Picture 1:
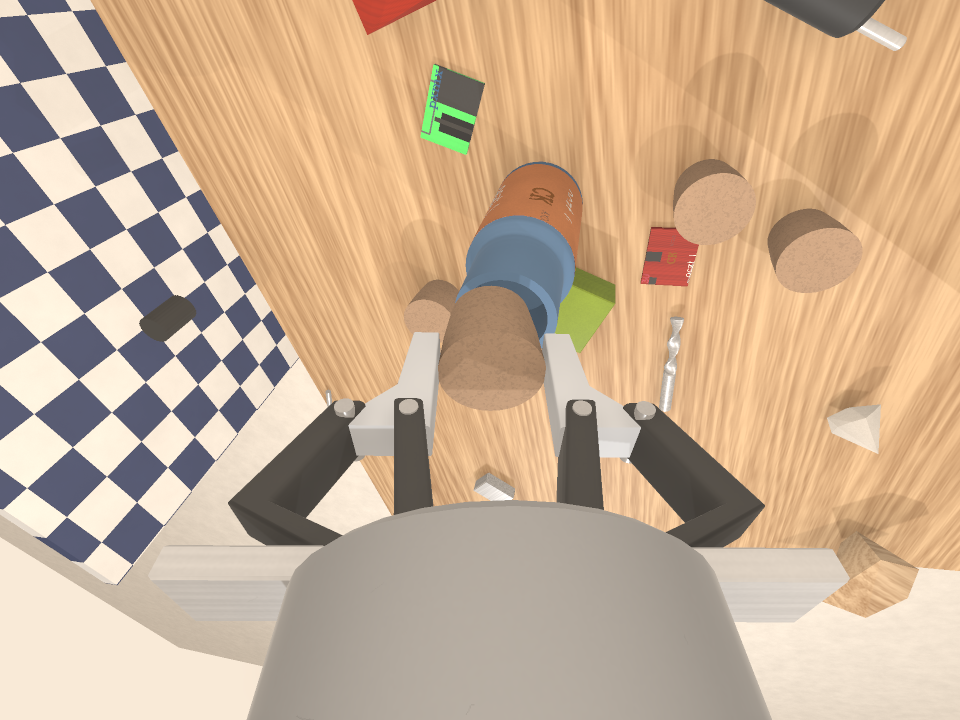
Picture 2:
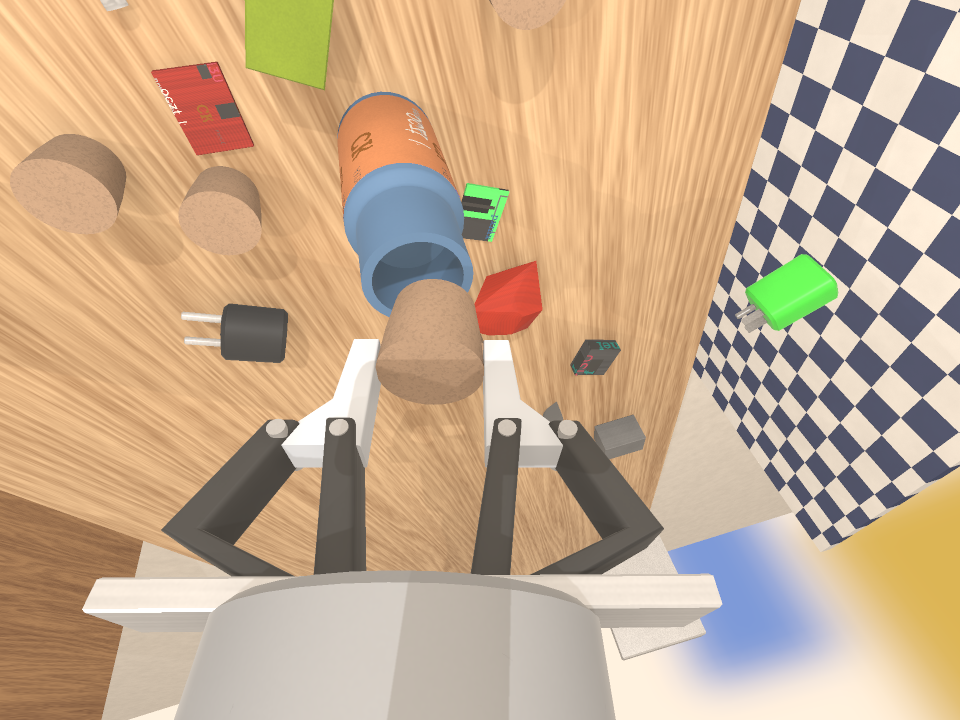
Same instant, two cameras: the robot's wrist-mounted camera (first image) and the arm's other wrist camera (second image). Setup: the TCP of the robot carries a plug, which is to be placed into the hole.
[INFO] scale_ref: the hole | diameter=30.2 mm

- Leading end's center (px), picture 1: (489, 319)
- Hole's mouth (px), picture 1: (504, 317)
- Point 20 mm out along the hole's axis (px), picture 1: (493, 353)
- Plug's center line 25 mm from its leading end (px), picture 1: (491, 370)
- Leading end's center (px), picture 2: (435, 310)
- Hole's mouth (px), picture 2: (418, 280)
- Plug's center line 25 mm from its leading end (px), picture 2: (430, 369)
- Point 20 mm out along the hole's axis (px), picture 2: (428, 323)
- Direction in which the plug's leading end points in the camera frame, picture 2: [-0.01, -0.76, 0.65]
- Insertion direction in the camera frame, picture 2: [-0.23, -0.75, 0.62]
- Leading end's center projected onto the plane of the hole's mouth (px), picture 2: (430, 291)
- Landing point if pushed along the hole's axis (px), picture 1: (495, 303)
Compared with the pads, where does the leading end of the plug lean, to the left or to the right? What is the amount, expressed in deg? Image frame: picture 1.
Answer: 0 degrees
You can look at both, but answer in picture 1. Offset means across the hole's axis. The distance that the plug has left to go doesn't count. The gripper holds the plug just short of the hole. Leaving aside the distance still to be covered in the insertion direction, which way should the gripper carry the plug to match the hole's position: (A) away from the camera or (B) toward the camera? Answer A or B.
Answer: A
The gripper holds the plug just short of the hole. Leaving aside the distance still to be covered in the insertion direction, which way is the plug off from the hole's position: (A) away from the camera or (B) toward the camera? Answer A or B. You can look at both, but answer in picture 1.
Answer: B
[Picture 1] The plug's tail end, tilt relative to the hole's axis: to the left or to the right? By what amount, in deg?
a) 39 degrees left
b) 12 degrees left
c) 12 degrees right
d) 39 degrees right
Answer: c
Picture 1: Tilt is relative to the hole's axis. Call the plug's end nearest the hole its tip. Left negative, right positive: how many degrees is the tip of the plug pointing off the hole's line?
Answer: -12°
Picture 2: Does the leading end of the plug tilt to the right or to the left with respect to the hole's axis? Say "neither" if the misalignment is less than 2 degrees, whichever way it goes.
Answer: Right
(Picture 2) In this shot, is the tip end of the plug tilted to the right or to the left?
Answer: It's tilted to the right.
